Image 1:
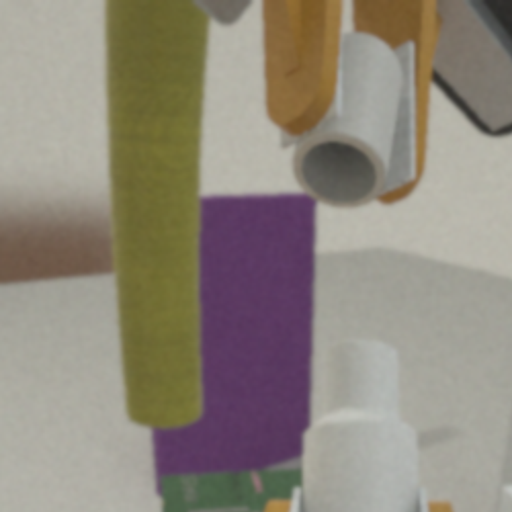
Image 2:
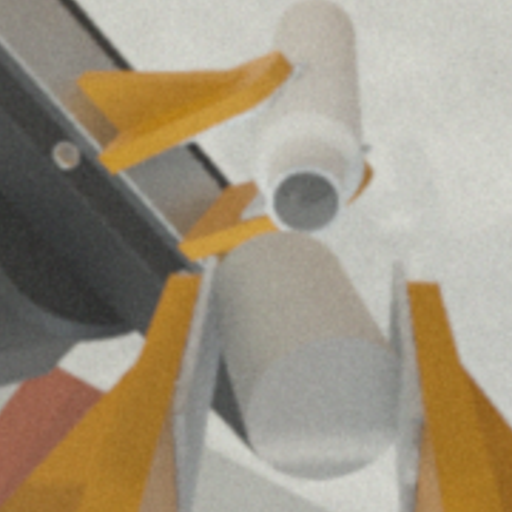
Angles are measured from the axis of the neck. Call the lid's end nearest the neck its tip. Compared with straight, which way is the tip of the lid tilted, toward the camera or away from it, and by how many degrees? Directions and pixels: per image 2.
Away from the camera, 3.0°
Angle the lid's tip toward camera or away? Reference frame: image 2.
toward
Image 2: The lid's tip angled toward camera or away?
away
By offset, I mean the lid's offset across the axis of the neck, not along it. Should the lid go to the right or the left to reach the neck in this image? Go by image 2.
The right
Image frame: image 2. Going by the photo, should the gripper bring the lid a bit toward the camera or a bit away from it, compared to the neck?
A bit away from the camera, 2.7 mm.
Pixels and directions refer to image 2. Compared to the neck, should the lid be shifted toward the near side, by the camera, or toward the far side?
Toward the far side, 2.7 mm.
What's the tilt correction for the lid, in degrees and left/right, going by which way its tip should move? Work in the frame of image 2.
14.3° right
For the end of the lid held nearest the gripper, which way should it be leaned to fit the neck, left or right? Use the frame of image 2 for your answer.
left
